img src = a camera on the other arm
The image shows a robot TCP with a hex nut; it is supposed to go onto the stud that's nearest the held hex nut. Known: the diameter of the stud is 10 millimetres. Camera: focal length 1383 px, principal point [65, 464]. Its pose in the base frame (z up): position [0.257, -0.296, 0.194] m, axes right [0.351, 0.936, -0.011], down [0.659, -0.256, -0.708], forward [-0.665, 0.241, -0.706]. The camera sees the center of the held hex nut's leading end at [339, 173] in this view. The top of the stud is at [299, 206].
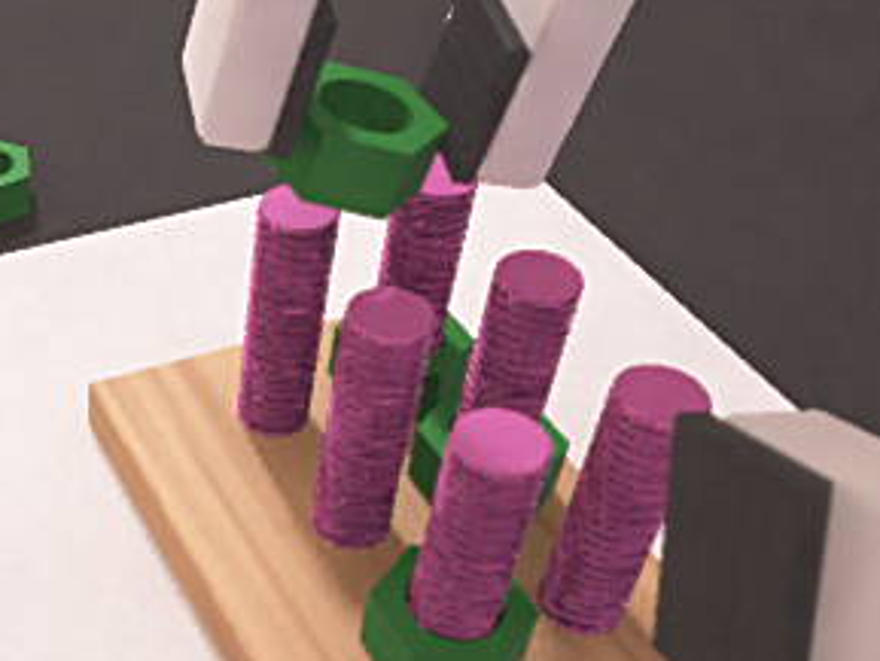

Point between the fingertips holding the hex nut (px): [355, 129]
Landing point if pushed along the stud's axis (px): [330, 233]
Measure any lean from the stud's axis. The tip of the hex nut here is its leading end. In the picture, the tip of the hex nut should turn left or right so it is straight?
right
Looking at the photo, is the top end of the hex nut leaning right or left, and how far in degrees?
Right, 11°
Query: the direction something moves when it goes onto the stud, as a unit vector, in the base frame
[0.00, 0.00, -1.00]
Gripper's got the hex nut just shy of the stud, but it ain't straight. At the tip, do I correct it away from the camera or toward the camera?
Away
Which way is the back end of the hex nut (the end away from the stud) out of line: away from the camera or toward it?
Away from the camera
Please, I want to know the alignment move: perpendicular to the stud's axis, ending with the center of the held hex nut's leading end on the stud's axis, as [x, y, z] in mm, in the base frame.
[-6.1, -0.9, 0.0]
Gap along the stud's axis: 8.1 mm
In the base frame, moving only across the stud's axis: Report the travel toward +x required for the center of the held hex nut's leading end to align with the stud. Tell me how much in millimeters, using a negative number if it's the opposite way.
-6.1
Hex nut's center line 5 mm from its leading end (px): [354, 134]
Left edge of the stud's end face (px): [258, 202]
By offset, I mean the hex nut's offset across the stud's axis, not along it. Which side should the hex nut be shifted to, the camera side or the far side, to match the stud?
The far side, 4.7 mm.
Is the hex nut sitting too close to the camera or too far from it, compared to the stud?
Too close
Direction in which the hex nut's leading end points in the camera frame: [-0.19, 0.70, 0.69]
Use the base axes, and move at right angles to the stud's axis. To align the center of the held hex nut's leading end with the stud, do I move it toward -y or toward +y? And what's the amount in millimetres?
-y, 0.9 mm
